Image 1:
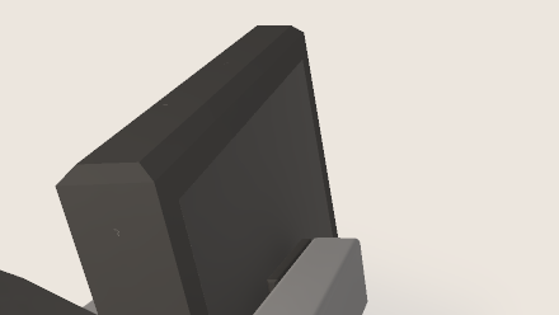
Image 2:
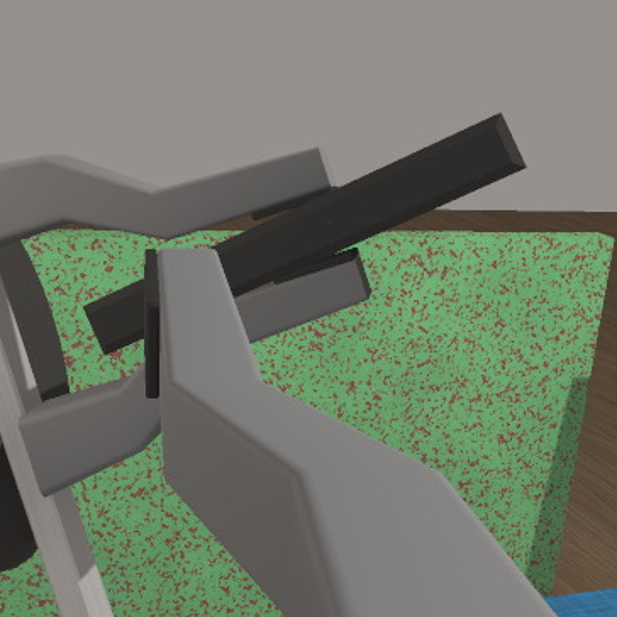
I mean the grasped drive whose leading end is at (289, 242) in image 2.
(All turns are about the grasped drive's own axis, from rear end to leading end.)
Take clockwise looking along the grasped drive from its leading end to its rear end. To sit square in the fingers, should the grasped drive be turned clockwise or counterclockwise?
Clockwise
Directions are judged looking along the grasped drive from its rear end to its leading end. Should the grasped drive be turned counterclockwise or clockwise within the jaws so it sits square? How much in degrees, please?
7° counterclockwise
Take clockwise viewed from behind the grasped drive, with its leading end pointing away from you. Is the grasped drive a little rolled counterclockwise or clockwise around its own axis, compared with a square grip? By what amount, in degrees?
7° clockwise
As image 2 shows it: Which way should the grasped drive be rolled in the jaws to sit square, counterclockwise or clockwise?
Clockwise
